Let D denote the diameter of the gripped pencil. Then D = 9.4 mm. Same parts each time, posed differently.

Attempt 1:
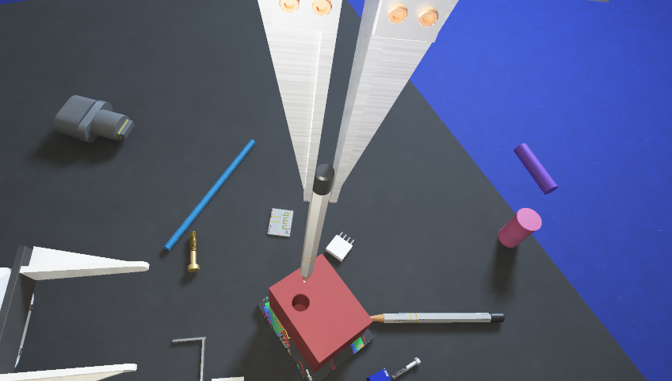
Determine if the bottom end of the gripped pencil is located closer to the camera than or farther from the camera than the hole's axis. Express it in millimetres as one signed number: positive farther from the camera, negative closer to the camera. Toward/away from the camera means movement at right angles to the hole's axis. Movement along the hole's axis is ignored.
0.0
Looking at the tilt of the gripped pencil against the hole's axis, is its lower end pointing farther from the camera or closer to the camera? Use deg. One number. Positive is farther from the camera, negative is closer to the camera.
0.0
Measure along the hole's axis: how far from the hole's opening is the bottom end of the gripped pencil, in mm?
Unclear at this size: roughly 24 to 62 mm. A closer look would help.

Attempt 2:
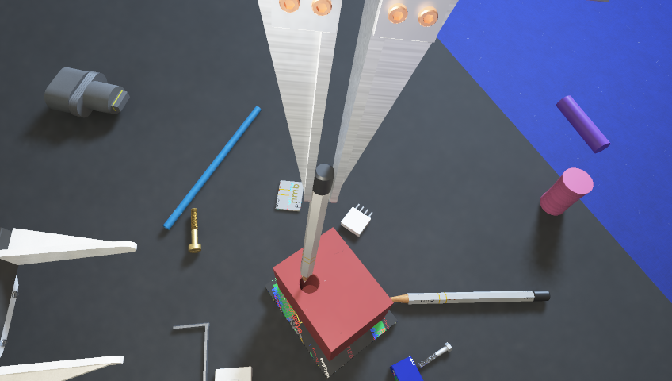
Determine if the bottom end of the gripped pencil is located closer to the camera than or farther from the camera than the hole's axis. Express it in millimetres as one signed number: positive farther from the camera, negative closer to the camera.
1.6
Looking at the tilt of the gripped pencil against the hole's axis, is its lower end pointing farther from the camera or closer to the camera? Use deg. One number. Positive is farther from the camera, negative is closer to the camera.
-2.1
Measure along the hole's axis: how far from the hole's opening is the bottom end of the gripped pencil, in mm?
Unclear at this size: roughly 0 to 8 mm. A closer look would help.

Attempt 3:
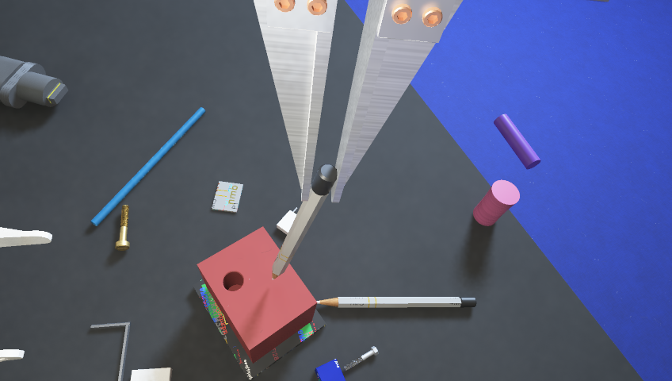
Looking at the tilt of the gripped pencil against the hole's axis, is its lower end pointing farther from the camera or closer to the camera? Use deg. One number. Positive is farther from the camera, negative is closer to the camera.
2.3
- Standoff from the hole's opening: 4.1 mm

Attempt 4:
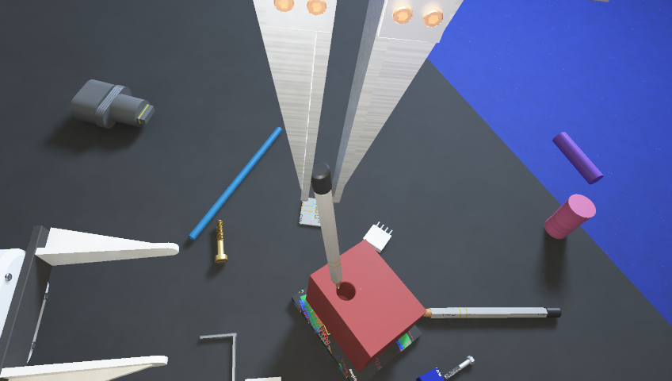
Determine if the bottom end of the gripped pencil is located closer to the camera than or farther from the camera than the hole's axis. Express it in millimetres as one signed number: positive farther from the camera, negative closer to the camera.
-4.3
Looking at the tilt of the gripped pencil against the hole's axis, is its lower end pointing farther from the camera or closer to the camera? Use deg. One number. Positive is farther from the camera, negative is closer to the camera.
4.4
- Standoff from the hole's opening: 10.4 mm

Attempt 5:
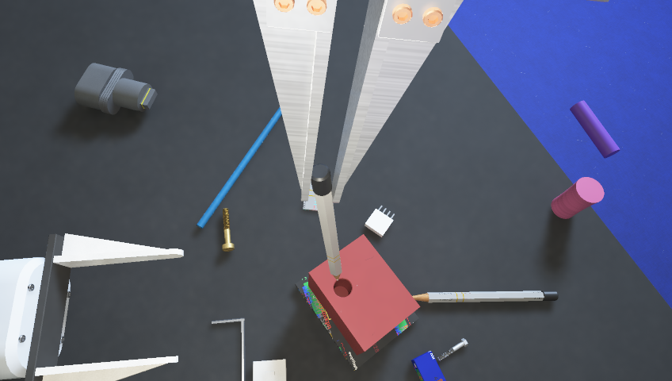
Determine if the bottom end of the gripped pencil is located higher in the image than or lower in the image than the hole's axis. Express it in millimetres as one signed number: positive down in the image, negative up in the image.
-0.6
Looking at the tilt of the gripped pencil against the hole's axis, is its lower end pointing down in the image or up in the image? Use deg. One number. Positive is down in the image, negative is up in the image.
6.4
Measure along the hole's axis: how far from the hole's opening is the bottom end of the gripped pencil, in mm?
Unclear from nearly end-on: roughly 0 to 34 mm. A side view would settle it.
